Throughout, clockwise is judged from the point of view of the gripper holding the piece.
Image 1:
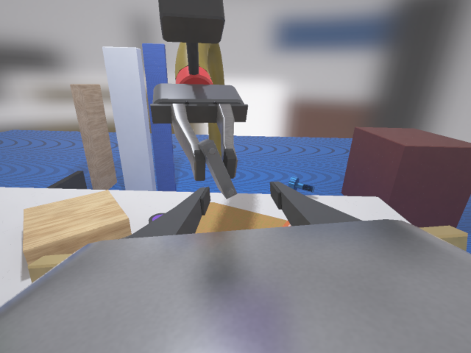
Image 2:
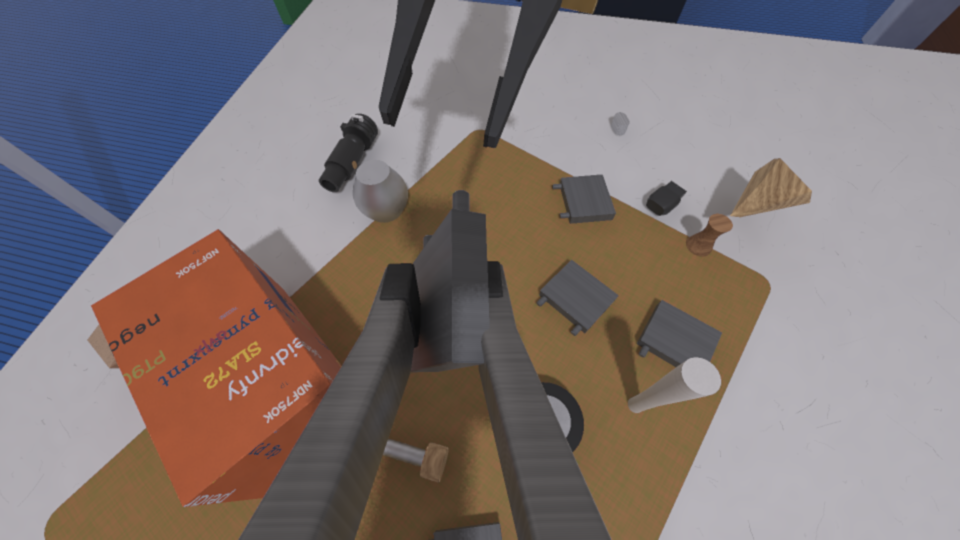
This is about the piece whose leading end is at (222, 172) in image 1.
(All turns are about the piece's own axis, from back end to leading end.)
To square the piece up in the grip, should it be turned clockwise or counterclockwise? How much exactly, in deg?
22 degrees counterclockwise
